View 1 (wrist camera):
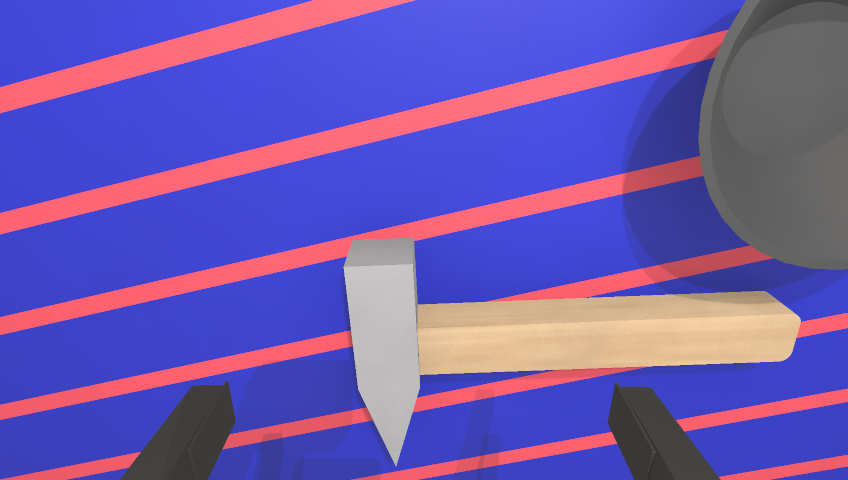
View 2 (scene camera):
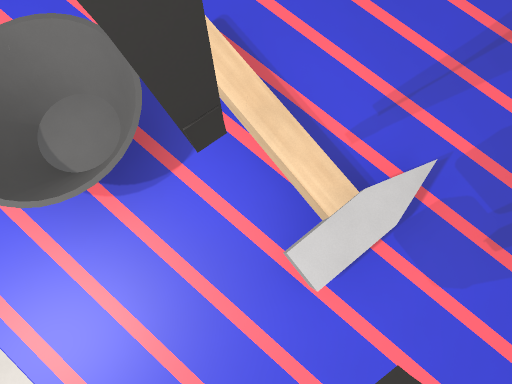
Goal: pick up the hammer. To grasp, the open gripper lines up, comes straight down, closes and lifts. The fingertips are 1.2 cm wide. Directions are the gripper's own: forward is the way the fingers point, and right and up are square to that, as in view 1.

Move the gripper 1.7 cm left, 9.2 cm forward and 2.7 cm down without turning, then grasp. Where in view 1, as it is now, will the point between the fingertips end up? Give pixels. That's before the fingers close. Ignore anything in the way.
(381, 302)

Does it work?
Yes.

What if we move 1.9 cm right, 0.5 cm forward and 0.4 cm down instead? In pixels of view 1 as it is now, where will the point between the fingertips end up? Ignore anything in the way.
(498, 401)

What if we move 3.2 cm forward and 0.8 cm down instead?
(422, 349)

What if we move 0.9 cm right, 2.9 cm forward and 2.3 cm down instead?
(451, 397)

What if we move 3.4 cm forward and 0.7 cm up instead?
(422, 301)

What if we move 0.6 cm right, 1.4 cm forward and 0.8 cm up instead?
(447, 339)

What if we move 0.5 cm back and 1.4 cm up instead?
(422, 364)
